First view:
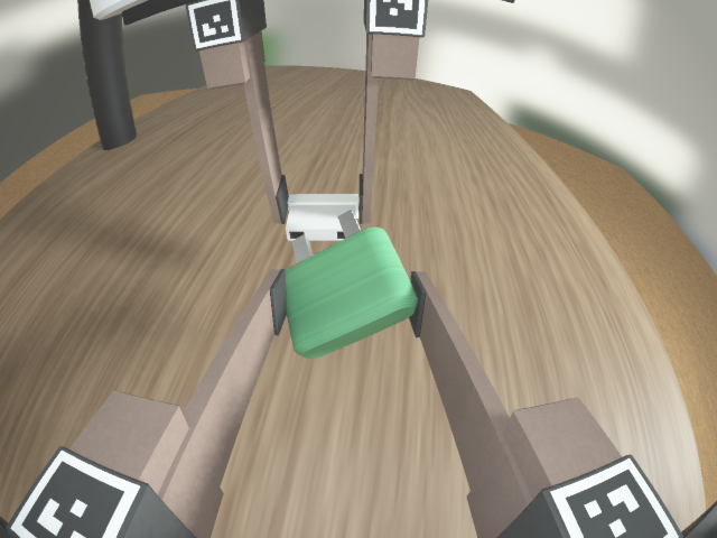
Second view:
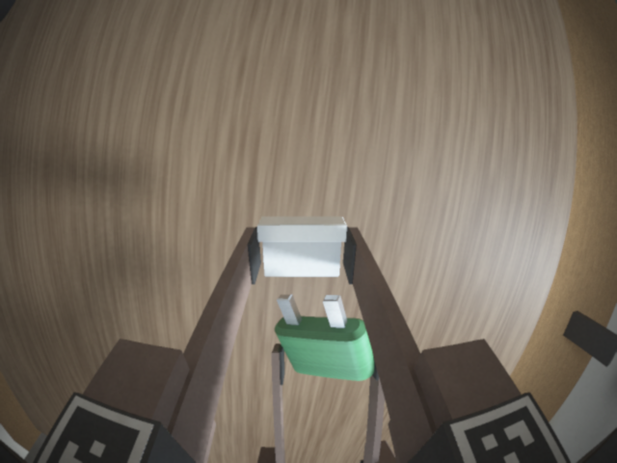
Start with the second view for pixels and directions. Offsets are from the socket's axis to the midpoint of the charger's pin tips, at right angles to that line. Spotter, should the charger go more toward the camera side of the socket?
No
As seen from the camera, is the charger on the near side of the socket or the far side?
near
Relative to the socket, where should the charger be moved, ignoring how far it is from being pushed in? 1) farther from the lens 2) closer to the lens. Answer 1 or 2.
1
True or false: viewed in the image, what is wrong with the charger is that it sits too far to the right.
True
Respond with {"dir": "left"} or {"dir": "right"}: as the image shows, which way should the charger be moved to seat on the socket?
{"dir": "left"}
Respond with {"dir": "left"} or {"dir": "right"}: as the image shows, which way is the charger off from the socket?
{"dir": "right"}
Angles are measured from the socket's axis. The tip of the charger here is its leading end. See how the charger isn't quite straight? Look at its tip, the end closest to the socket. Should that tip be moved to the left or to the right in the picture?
Right
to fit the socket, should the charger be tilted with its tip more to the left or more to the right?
right
